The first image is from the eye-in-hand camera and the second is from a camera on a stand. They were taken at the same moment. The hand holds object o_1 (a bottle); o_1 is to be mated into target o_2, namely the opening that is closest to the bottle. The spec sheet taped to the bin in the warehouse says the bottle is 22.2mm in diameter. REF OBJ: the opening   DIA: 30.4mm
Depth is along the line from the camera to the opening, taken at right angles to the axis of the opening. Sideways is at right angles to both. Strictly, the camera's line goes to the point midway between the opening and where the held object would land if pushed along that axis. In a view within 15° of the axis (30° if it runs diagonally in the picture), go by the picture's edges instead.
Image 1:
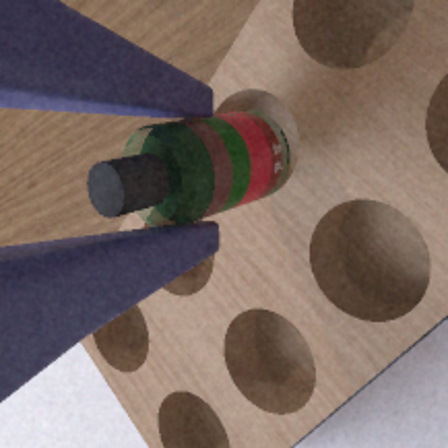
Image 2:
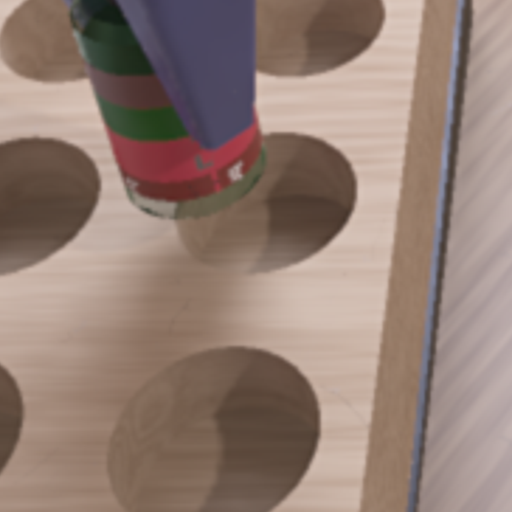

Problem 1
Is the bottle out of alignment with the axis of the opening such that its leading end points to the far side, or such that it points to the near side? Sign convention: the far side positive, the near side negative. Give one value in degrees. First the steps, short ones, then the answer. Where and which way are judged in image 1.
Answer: If it were straight, the bottle would be seen about 33° from end-on
It's seen about 37° from end-on
Its back end leans 37 - 33 = 4° to the far side, so its leading end points to the near side
So: -4
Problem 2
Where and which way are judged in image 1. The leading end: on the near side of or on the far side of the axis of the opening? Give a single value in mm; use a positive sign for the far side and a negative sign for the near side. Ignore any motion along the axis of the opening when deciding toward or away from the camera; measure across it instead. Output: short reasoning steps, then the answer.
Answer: Image 1: leading end at [256, 153], opening at [250, 144]
Image 2: leading end at [198, 177], opening at [266, 199]
Let g be the gap along the axis, d the offset away from image 1's camera, and s the offset downward in image 1
s ≈ 2.6 mm
In image 1 it looks -1.5 mm out along the axis: 0.55 g + 0.83 d - 0.01 s = -1.5
In image 2 it looks -9.3 mm across the axis (right is positive): 0.91 d - 0.41 s = -9.3
Solving: g = 11.0 mm, d = -9.0 mm
So: -9.0
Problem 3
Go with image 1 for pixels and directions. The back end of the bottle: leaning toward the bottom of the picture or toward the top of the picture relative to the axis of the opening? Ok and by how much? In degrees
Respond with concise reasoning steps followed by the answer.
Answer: Leading end at [256, 153]
30 mm back along its center line: [175, 173]
If it were straight, that would be at [179, 161]
The difference has a component of 11.5 px toward the bottom of the picture
At about 4.66 px/mm, that's 11.5 / 4.66 = 2.5 mm
Its back end leans asin(2.5 / 30) = 5° that way, so its leading end points toward the top of the picture
So: down, 5°
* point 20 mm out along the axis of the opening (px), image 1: [205, 147]
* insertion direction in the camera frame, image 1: [0.66, -0.10, 0.74]
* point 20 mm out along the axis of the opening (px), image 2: [244, 116]
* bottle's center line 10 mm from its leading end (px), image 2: [185, 130]
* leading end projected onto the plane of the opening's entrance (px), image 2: [212, 221]
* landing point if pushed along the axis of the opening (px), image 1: [279, 151]
